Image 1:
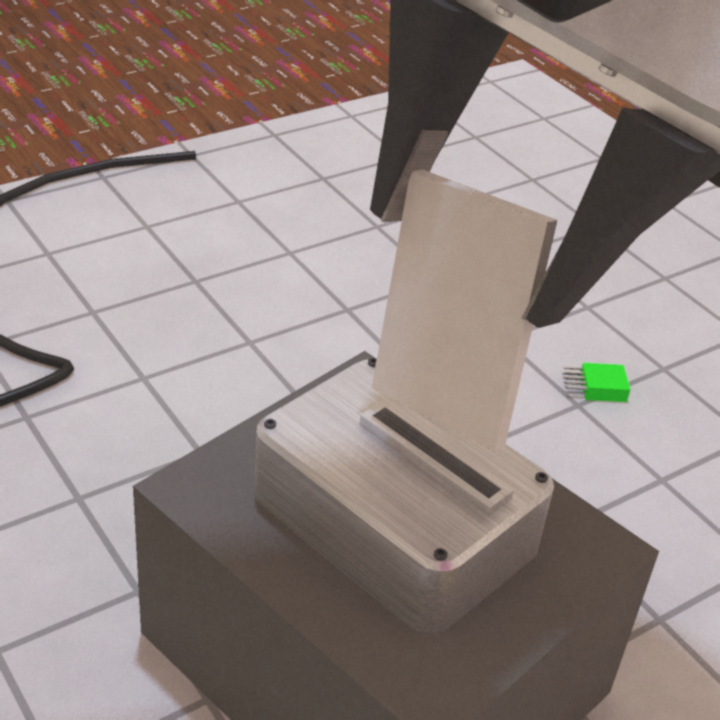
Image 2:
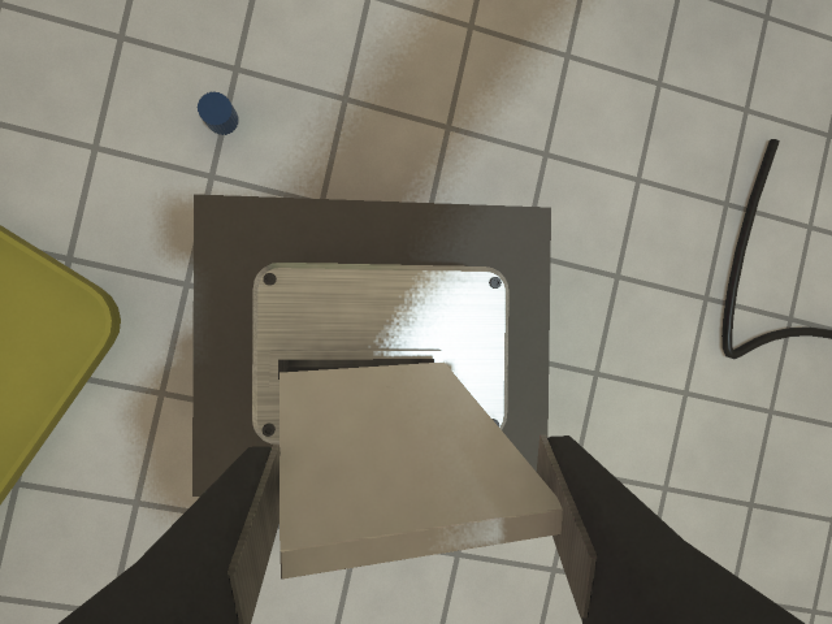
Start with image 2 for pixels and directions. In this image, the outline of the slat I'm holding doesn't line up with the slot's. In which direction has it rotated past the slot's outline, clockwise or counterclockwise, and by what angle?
Counterclockwise, 2°.

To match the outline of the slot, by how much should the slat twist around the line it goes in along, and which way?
Clockwise, 2°.

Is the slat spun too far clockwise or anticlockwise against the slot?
anticlockwise

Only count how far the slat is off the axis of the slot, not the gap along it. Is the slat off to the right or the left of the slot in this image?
The right

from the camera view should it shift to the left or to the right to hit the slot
to the left

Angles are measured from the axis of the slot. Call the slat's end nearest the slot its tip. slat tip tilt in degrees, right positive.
-7

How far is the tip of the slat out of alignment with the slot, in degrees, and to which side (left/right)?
7 degrees, left

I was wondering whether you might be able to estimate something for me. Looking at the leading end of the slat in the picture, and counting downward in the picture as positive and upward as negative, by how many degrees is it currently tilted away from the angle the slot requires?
-14°

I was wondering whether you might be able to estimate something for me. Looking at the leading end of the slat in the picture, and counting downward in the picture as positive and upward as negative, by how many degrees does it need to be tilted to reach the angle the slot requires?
+14°
